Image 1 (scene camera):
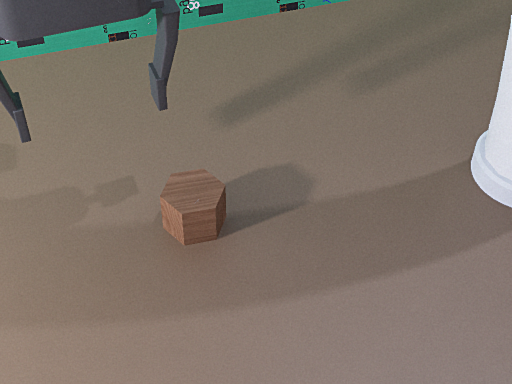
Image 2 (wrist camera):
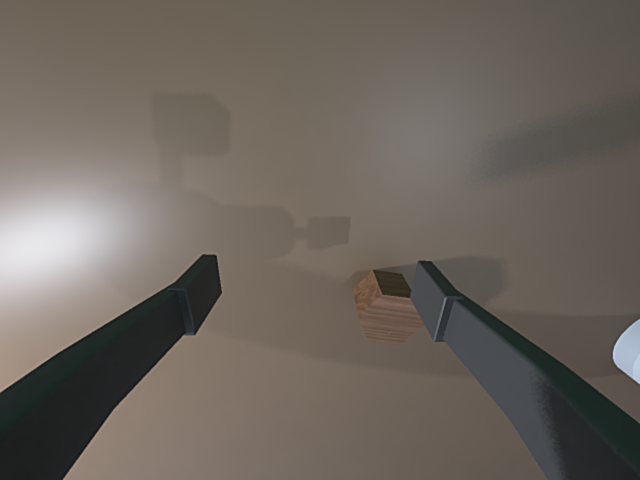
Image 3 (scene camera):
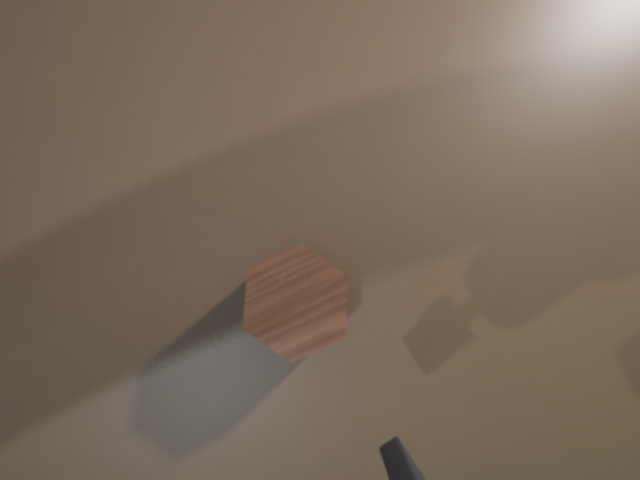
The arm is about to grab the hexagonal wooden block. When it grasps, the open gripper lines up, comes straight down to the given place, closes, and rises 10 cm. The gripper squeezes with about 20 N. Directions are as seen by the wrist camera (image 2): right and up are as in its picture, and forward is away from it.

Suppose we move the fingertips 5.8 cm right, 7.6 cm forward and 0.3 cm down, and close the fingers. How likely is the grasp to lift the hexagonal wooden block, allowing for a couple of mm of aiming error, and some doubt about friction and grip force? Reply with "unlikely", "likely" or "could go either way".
could go either way

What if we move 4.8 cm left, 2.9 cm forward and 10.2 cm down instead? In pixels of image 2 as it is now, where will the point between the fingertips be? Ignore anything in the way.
[238, 436]

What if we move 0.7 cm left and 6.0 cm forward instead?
[308, 265]
